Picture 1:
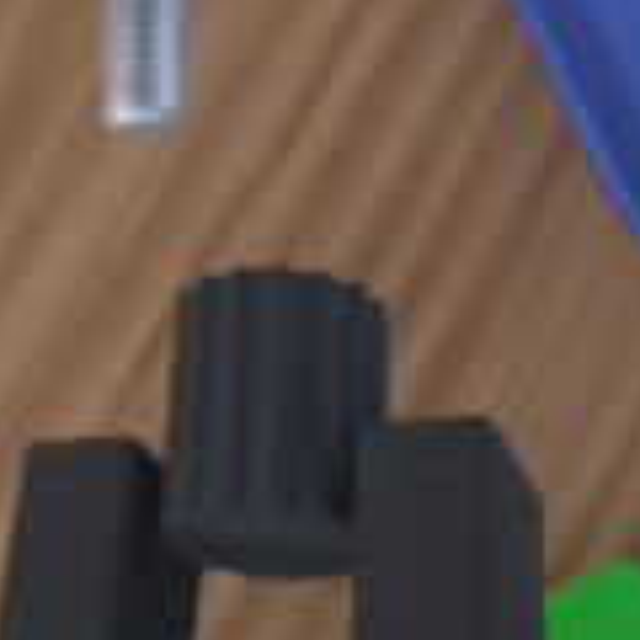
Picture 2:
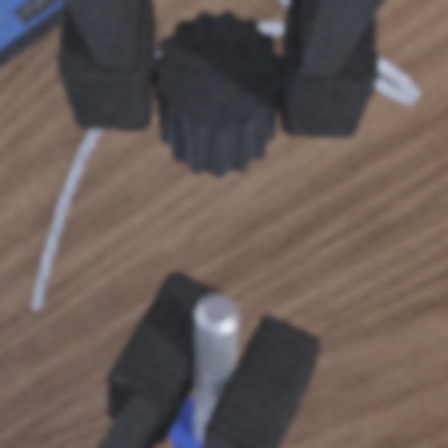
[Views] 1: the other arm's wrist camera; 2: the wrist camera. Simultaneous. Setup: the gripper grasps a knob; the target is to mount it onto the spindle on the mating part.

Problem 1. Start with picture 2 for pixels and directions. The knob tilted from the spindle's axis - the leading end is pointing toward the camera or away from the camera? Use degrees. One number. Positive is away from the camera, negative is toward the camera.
10.7
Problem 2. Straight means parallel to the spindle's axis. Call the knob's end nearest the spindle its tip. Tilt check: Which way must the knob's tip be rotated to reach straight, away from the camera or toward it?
The tip must be rotated 10.7° toward the camera.
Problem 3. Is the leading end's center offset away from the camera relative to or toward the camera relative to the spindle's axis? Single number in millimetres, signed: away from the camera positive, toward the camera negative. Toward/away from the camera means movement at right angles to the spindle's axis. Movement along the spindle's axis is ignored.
22.6
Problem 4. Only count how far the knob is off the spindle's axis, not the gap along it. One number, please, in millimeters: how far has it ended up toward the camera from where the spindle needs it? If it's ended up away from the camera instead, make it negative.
-22.6 mm
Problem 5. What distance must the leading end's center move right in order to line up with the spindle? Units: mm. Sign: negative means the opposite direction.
1.4
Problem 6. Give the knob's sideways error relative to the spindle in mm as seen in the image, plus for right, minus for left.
-1.4 mm
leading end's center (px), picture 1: [282, 311]
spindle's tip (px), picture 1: [142, 131]
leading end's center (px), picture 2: [217, 121]
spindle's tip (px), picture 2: [218, 310]
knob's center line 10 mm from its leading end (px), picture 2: [218, 89]
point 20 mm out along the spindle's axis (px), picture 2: [223, 232]
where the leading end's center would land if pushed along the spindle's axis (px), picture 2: [216, 146]
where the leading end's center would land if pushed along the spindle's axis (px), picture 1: [281, 225]
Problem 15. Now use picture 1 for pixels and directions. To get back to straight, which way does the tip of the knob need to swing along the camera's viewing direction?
Toward the camera
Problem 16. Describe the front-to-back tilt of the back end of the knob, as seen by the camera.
Leaning toward the camera
